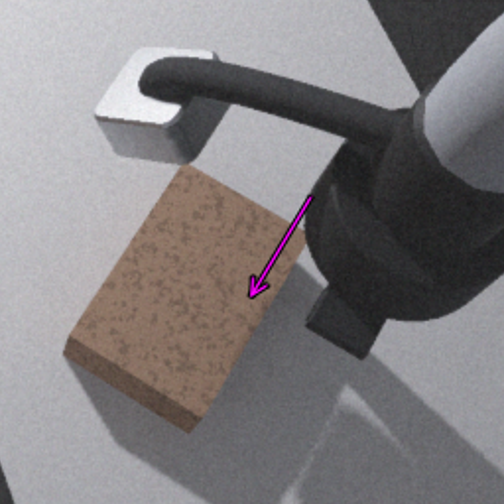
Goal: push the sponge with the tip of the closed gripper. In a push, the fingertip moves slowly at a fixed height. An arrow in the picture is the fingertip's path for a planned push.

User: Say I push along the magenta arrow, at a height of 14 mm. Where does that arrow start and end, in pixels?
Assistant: From (310, 197) to (251, 295)

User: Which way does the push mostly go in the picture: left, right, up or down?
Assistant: down

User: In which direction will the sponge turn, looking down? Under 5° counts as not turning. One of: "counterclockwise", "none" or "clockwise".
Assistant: clockwise
